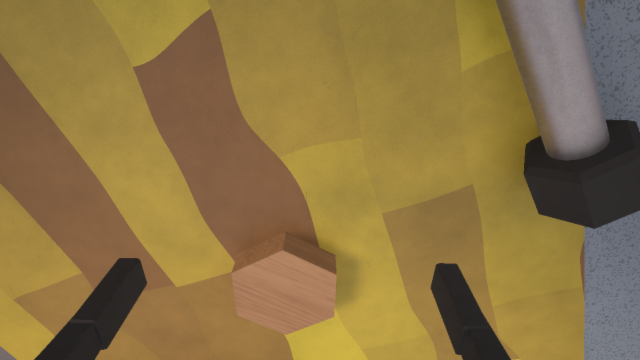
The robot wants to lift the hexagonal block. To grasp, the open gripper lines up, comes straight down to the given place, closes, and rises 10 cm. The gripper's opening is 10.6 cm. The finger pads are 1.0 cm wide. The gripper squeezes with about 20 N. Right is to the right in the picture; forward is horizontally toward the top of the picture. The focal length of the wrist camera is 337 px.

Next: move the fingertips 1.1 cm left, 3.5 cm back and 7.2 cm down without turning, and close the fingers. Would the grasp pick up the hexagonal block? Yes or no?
No

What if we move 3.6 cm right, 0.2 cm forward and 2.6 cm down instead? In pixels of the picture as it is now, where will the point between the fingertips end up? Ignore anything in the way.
(375, 226)

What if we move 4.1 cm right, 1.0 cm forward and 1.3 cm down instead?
(397, 230)
